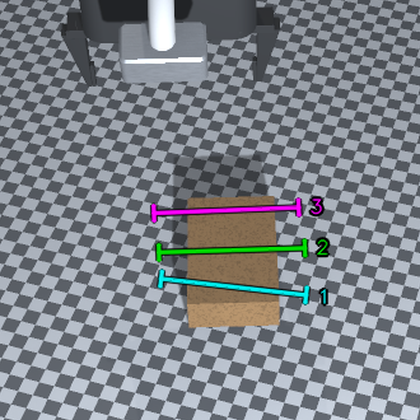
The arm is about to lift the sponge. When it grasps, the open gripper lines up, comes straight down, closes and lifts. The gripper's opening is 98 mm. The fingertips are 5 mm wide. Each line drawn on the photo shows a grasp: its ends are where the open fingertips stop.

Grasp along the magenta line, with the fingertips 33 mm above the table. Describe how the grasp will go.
The fingers miss it, and close on air.
